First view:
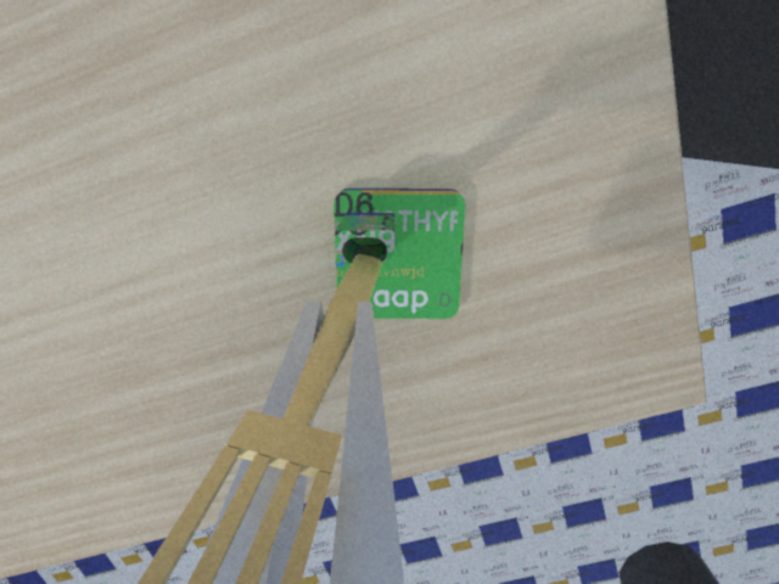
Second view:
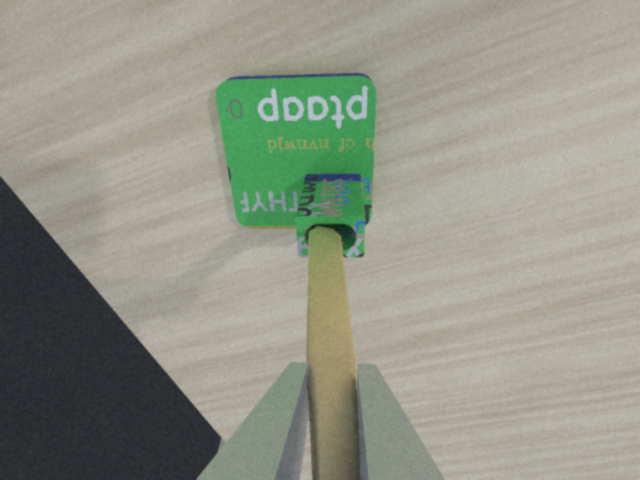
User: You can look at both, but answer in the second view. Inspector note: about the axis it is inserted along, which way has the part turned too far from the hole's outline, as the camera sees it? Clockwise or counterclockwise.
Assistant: clockwise

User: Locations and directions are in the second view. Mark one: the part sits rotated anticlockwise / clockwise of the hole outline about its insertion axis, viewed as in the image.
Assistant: clockwise

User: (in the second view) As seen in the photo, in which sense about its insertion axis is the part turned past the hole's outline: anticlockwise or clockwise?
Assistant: clockwise

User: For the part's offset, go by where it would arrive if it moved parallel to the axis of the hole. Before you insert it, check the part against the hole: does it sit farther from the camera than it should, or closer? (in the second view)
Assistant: Closer

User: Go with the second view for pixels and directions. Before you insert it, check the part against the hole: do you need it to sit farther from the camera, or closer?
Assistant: Farther

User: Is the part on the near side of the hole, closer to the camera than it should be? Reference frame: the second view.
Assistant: Yes

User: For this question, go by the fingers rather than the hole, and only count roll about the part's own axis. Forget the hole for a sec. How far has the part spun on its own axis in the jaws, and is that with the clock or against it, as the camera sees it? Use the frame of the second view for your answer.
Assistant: 15 degrees with the clock

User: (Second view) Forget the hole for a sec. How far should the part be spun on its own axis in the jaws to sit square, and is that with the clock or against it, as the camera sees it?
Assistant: 15 degrees against the clock

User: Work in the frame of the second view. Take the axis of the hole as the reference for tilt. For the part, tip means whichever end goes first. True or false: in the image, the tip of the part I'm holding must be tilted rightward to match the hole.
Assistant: True

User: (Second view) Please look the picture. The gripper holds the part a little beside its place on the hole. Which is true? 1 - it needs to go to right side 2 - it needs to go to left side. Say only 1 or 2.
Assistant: 1
